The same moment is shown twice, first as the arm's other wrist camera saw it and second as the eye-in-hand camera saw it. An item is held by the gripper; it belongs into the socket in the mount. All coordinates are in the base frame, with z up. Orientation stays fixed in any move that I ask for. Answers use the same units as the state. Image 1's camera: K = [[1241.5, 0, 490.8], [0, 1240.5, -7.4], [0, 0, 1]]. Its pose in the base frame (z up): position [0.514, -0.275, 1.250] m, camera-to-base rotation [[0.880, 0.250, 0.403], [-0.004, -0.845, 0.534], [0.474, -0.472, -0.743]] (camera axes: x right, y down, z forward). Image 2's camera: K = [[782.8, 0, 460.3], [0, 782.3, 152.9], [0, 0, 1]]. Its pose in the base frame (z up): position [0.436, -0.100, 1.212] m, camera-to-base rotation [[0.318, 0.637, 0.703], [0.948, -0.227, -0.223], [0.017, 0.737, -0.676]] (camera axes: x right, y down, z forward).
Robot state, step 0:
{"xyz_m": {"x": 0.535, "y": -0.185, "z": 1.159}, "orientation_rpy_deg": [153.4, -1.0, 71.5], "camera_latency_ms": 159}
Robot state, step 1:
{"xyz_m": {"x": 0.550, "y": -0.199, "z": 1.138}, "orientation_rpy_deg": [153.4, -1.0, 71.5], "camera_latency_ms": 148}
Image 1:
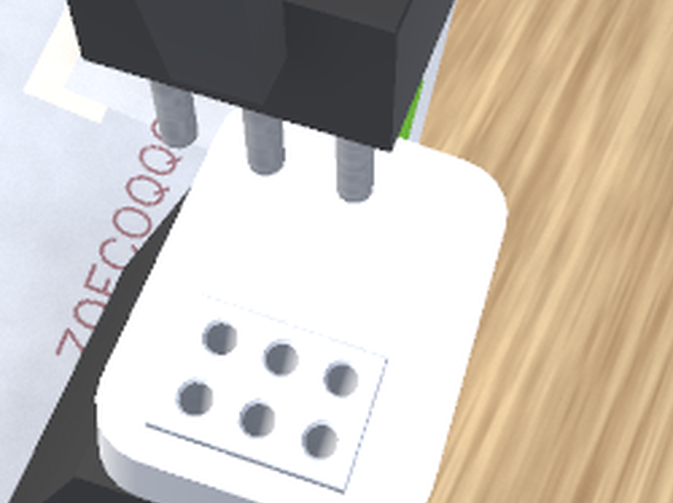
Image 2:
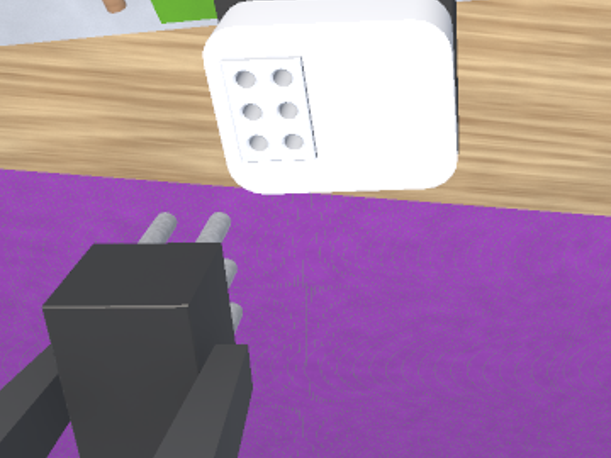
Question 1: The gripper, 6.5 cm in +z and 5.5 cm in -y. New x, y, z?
{"x": 0.550, "y": -0.254, "z": 1.203}
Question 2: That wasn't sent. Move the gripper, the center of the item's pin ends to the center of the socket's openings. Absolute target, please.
{"x": 0.579, "y": -0.211, "z": 1.056}
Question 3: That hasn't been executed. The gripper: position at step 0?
{"x": 0.535, "y": -0.185, "z": 1.159}
